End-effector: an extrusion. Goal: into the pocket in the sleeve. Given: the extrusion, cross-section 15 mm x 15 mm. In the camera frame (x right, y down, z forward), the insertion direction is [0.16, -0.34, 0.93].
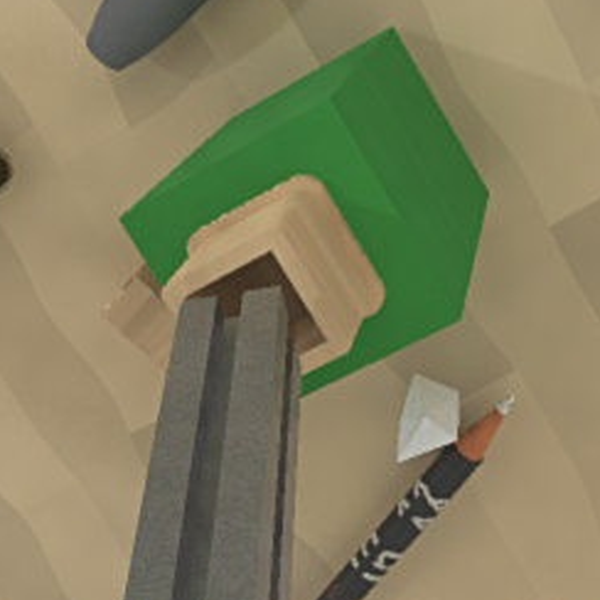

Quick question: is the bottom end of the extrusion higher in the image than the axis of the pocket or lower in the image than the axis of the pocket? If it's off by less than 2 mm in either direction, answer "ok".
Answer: ok
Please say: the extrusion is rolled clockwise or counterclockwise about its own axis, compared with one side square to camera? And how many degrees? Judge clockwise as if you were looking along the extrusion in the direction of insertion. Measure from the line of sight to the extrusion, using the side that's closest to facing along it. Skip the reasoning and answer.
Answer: Counterclockwise, 19.4 degrees
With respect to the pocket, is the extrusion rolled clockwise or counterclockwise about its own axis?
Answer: Clockwise
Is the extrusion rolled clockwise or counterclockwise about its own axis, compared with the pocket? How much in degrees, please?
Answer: Clockwise, 21.1 degrees
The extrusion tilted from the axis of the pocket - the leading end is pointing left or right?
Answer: Left
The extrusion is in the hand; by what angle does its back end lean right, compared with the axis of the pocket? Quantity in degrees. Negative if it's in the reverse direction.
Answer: +9.3
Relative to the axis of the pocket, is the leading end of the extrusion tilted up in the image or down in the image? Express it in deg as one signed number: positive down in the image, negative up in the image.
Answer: -11.8
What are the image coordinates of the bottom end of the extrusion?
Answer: (242, 335)
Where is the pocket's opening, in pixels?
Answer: (254, 319)
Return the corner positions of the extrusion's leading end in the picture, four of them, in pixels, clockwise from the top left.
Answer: (180, 301), (280, 285), (302, 367), (206, 382)
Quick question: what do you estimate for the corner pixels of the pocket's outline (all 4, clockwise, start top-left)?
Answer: (182, 297), (271, 249), (328, 341), (239, 385)
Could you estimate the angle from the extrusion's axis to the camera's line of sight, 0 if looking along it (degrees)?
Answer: 34.8 degrees
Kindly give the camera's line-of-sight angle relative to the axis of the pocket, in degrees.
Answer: 25.9 degrees
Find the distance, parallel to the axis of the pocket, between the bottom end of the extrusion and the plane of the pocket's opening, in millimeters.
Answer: 5.6 mm
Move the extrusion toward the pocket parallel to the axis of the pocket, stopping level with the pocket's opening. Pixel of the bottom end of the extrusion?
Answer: (251, 321)
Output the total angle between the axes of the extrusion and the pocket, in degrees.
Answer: 15.1 degrees
